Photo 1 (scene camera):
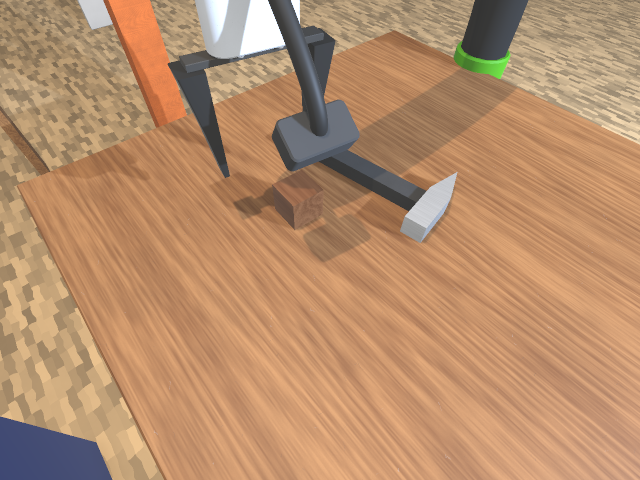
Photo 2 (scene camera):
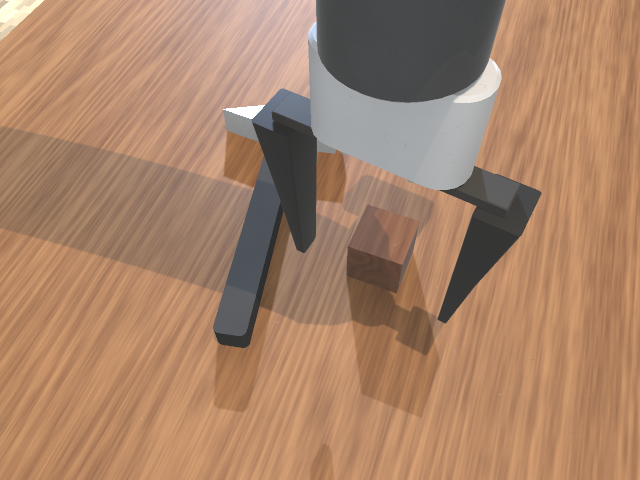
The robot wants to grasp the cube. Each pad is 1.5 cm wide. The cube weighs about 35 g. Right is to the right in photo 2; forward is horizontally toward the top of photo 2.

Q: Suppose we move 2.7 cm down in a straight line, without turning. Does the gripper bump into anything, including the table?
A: No
